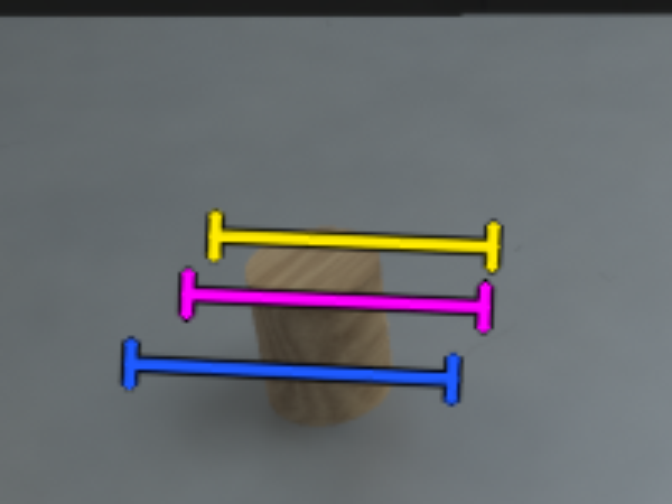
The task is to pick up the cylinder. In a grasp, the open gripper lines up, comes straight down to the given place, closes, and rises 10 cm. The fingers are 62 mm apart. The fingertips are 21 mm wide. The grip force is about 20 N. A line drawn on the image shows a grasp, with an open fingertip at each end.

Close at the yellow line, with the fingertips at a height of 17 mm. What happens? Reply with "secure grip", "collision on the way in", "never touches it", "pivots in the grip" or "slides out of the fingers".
never touches it
